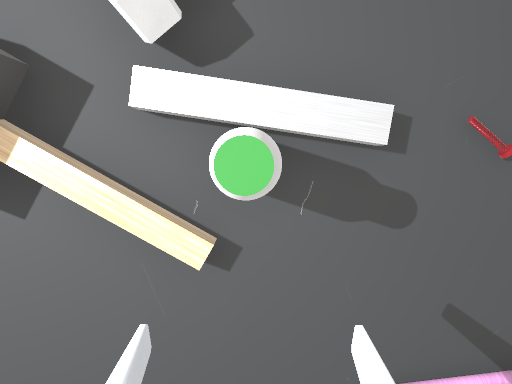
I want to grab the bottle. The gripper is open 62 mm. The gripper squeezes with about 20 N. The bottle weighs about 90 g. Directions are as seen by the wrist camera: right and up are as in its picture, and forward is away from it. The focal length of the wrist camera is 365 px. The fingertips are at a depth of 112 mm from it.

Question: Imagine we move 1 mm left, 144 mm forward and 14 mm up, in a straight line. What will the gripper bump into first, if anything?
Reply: Nothing

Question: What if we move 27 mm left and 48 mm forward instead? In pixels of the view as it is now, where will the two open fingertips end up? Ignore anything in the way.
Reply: [120, 292] and [262, 293]

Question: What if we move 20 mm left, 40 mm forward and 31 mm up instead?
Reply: [130, 222] and [279, 224]
